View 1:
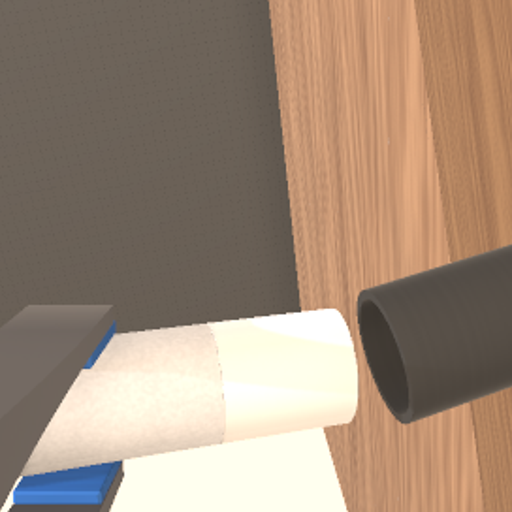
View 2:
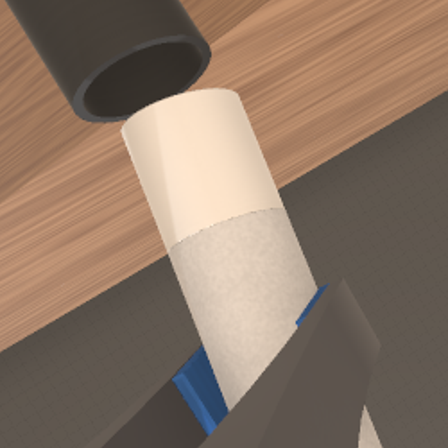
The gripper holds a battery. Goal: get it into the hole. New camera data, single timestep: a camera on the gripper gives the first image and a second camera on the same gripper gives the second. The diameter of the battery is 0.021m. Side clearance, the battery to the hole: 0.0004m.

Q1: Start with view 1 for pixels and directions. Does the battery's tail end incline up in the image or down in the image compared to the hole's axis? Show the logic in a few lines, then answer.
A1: Tip at (340, 365)
30 mm back along its center line: (176, 388)
If it were straight, that would be at (180, 417)
The difference has a component of 29.1 px up in the image
At about 5.81 px/mm, that's 29.1 / 5.81 = 5.0 mm
Its tail end leans asin(5.0 / 30) = 10° that way, so its tip points down in the image
=> up
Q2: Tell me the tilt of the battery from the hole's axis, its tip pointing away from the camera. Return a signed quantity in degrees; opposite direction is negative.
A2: 5
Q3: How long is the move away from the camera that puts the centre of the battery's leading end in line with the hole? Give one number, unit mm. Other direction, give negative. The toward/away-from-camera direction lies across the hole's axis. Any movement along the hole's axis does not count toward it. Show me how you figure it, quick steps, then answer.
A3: View 1: tip at (340, 365), hole at (383, 356)
View 2: tip at (181, 113), hole at (145, 80)
Let g be the gap along the axis, d the offset away from view 1's camera, and s the offset downward in view 1
s ≈ -1.0 mm
In view 1 it looks 8.0 mm out along the axis: 0.96 g + 0.26 d = 8.0
In view 2 it looks 2.2 mm across the axis (right is positive): 0.77 d + 0.64 s = 2.2
Solving: g = 7.3 mm, d = 3.7 mm
=> -3.7
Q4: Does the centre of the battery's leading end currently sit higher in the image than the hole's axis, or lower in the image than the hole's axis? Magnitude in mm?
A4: higher, 1.0 mm
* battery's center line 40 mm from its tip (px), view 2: (262, 316)
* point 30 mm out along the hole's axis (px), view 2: (232, 217)
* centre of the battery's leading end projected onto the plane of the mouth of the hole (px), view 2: (160, 81)
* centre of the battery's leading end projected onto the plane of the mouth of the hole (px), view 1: (376, 353)
